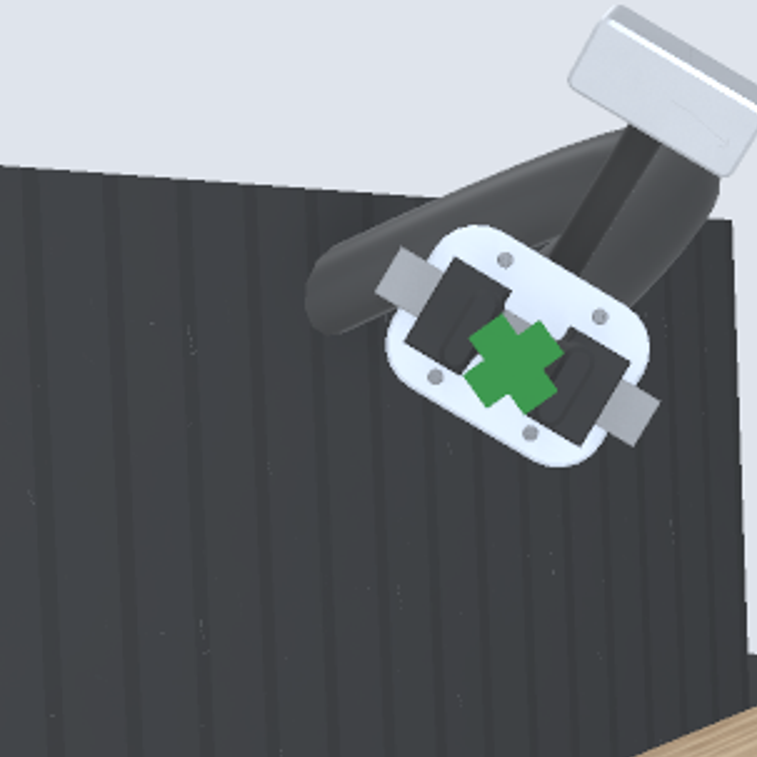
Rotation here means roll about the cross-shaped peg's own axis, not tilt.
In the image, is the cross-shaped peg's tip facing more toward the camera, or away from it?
Toward
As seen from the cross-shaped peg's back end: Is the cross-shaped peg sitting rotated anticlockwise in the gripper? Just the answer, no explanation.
Yes
